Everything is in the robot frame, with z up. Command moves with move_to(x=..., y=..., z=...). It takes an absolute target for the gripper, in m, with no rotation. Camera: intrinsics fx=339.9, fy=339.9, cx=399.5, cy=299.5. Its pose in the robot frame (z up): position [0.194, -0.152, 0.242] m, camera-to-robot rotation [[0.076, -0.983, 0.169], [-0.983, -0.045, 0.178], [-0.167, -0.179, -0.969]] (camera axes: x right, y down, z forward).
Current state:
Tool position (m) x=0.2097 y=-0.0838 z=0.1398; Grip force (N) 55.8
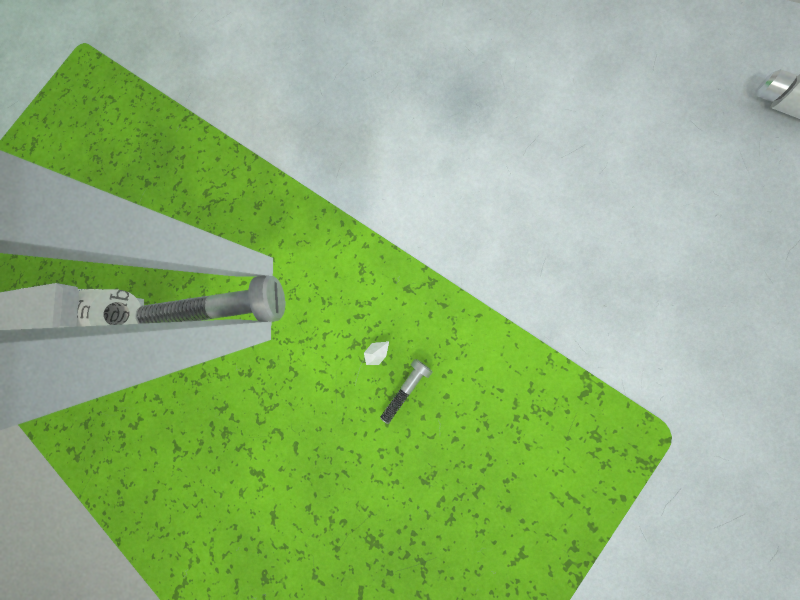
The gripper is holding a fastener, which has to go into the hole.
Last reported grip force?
55.8 N
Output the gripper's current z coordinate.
0.1398
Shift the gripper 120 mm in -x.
move_to(x=0.0897, y=-0.0838, z=0.1398)
